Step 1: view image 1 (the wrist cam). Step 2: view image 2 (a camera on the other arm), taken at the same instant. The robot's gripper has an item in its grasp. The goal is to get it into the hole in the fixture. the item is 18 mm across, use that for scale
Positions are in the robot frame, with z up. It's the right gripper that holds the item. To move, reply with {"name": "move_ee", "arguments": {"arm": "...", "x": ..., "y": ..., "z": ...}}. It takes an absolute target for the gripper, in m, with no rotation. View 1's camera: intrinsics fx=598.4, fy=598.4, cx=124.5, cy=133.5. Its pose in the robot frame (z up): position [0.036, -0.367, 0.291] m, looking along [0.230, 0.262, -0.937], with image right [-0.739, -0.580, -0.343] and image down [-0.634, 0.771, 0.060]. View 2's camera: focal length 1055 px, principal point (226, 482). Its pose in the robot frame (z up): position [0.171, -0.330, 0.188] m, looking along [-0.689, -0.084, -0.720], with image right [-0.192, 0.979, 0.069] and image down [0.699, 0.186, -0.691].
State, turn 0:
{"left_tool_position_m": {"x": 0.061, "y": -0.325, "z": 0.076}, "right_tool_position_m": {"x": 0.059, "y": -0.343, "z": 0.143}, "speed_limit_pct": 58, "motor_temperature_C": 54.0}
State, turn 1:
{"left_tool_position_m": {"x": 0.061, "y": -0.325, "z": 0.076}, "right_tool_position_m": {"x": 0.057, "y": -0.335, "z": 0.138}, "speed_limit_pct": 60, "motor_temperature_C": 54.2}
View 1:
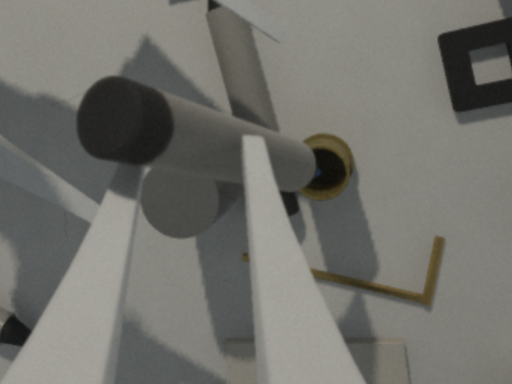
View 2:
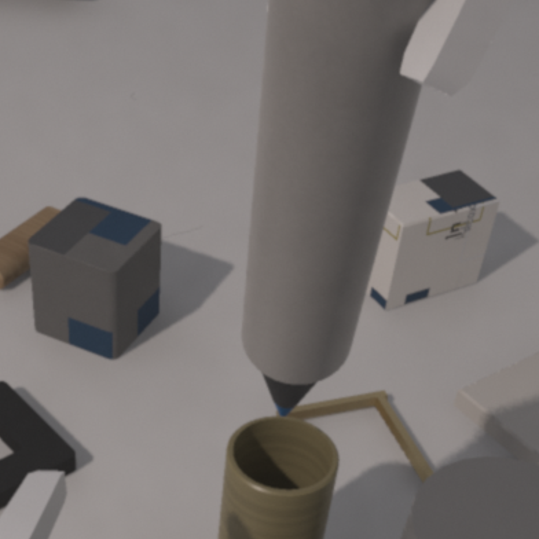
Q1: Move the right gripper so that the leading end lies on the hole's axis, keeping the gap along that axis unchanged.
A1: {"name": "move_ee", "arguments": {"arm": "right", "x": 0.056, "y": -0.334, "z": 0.138}}
